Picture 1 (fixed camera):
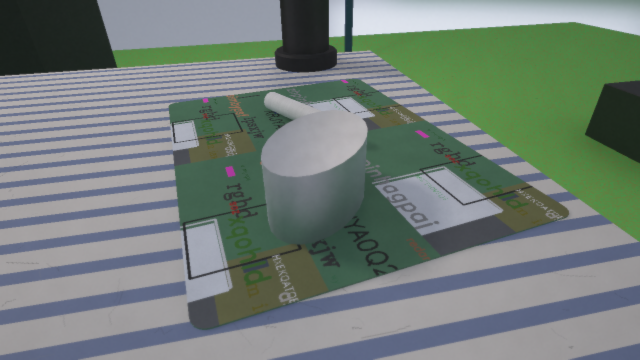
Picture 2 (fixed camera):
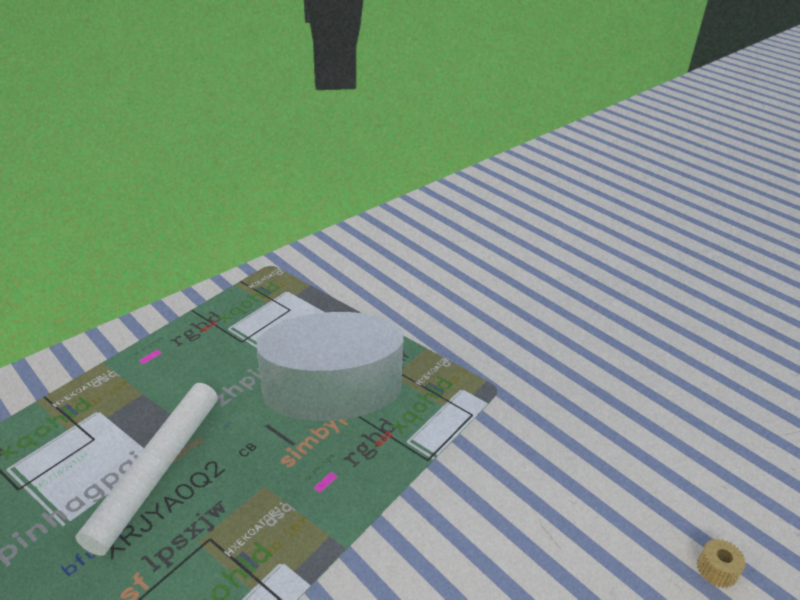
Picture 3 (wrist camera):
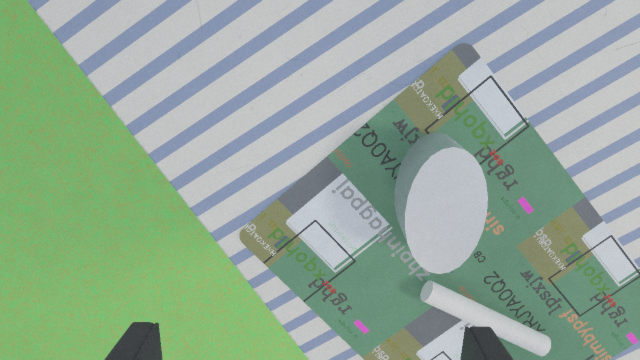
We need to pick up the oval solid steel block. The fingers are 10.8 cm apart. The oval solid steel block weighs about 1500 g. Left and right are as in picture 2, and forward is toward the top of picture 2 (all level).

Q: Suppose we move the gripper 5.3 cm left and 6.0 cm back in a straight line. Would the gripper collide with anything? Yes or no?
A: No
